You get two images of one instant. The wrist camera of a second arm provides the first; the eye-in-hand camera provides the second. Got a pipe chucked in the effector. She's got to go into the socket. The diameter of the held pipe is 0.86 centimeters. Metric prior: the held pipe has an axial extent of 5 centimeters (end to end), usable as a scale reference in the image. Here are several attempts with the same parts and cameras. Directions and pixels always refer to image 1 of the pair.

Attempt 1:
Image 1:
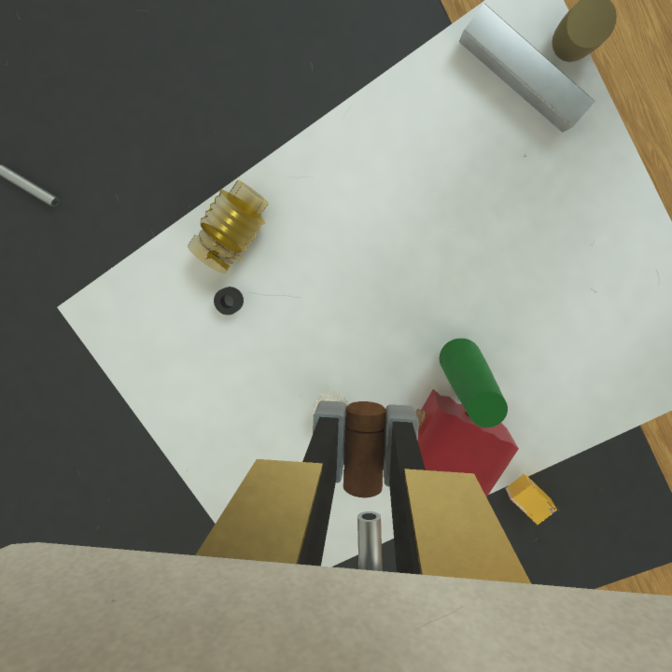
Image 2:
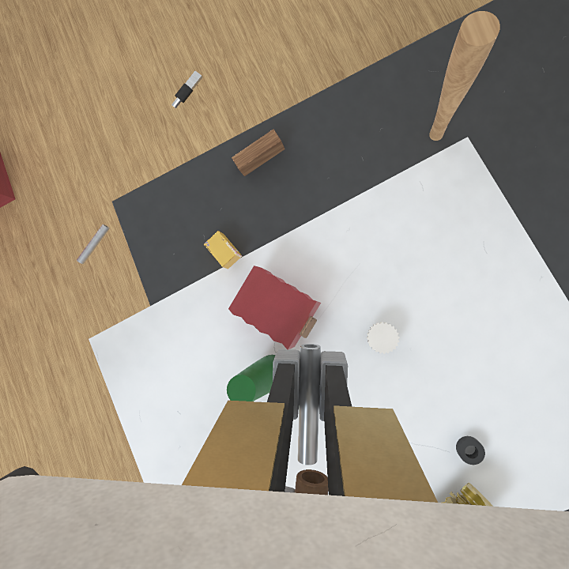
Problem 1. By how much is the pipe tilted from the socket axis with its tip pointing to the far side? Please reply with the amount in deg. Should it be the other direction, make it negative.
6
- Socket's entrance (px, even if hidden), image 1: (362, 488)
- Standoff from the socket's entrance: 9 mm

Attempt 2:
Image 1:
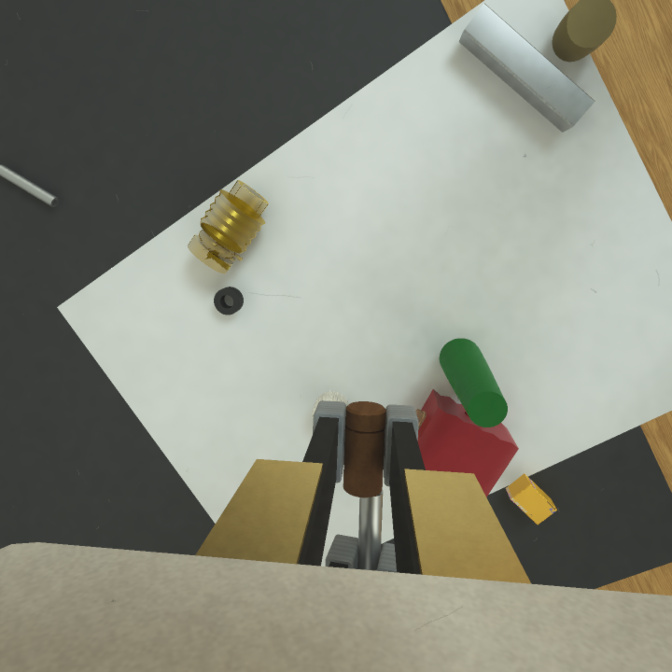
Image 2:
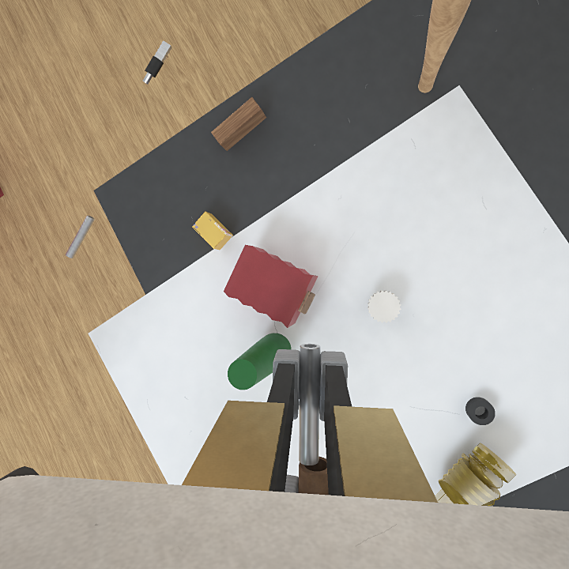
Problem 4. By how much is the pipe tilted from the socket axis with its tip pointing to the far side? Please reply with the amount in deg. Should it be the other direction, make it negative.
0
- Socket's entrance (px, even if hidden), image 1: (362, 488)
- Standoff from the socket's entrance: 1 mm

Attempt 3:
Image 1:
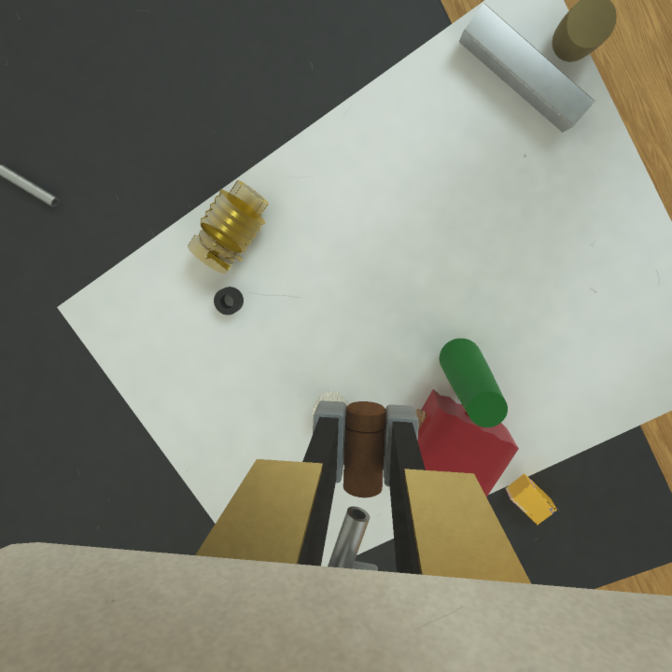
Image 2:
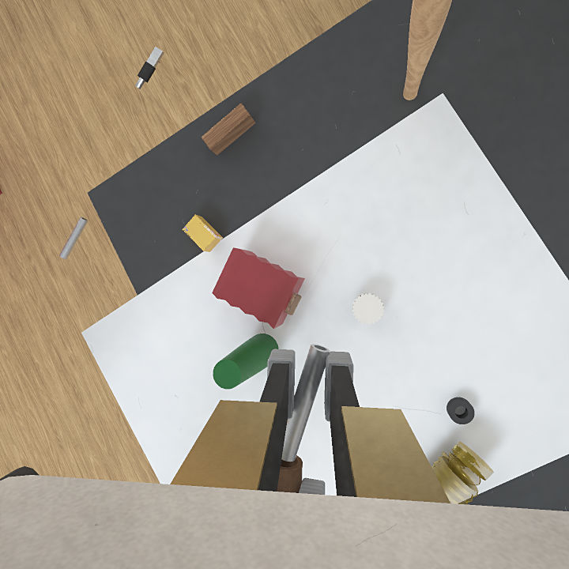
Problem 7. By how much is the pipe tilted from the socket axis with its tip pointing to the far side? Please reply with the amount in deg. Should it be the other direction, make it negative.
-3
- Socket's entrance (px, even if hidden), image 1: (362, 488)
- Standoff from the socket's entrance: 6 mm

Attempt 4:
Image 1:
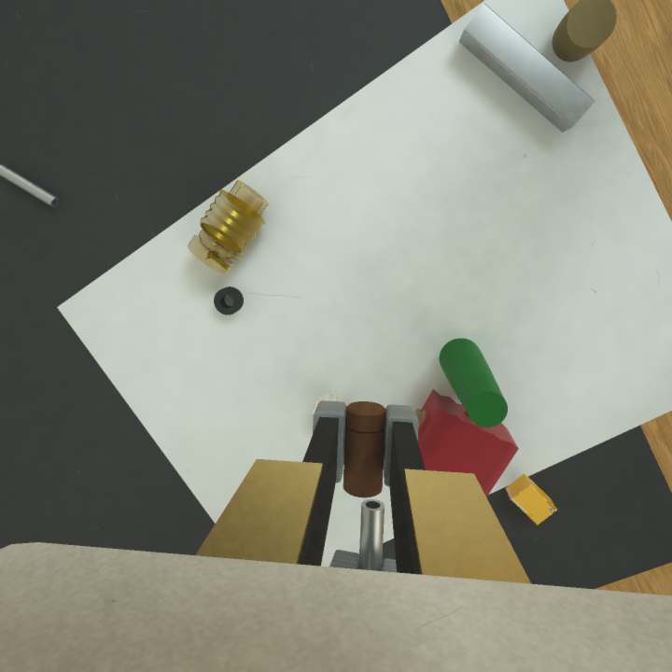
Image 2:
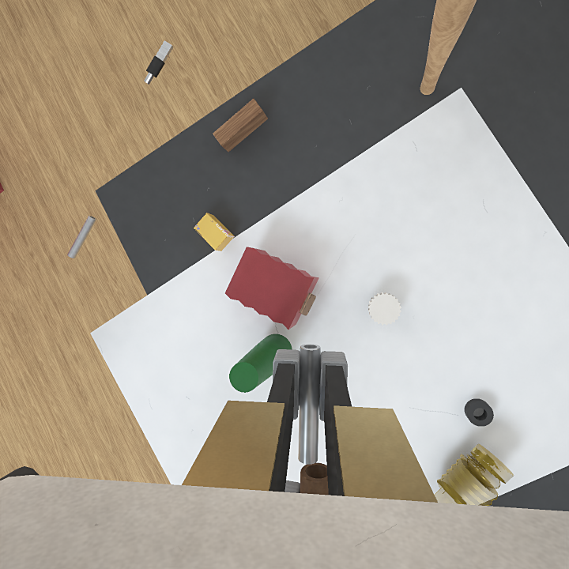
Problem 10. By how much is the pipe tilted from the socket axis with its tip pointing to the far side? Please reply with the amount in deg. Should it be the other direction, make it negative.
1
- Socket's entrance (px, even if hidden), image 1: (362, 488)
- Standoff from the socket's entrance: 6 mm

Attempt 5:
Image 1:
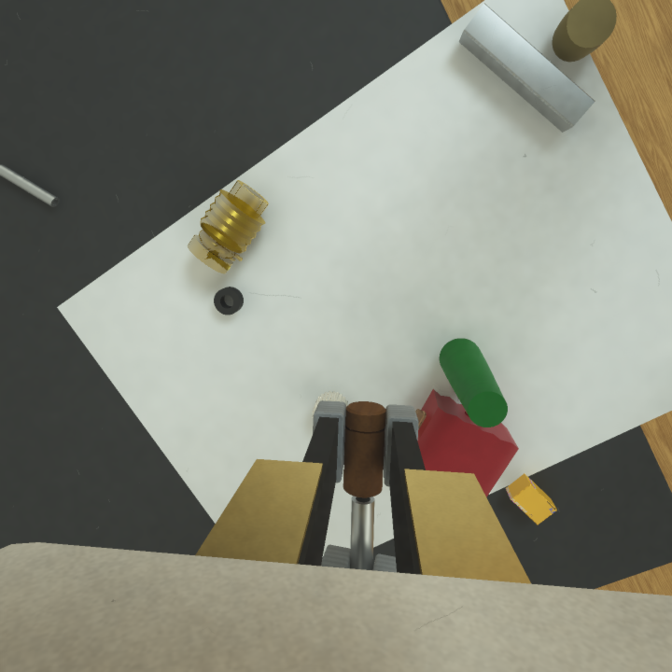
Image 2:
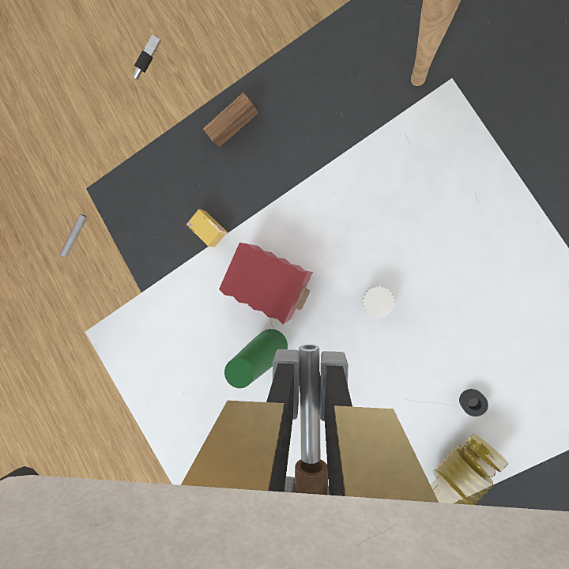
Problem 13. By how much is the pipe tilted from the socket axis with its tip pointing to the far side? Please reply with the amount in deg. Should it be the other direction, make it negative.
2
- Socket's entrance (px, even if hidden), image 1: (362, 488)
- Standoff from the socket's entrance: 4 mm

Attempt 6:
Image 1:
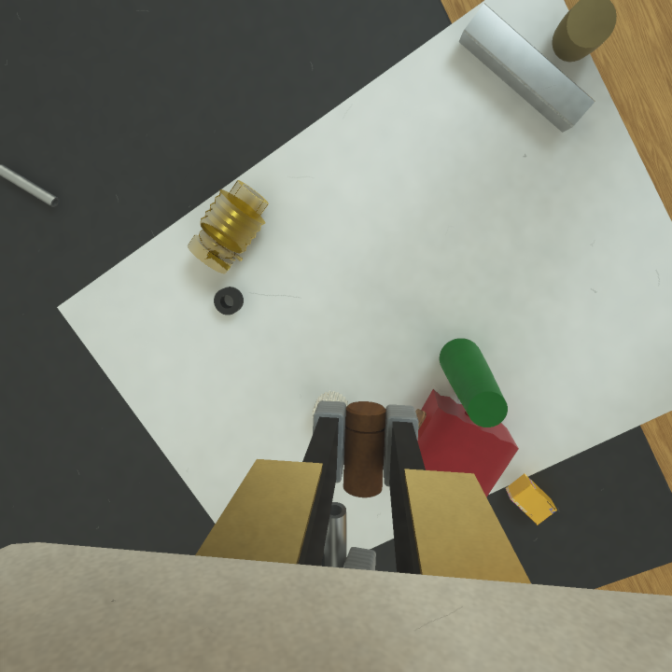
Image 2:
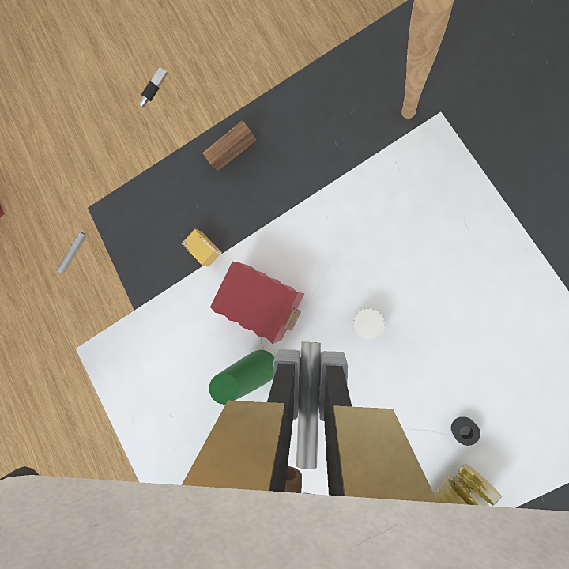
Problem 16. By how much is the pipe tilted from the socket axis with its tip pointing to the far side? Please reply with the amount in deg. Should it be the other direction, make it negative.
-11
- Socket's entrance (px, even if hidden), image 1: (362, 488)
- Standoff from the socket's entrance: 7 mm
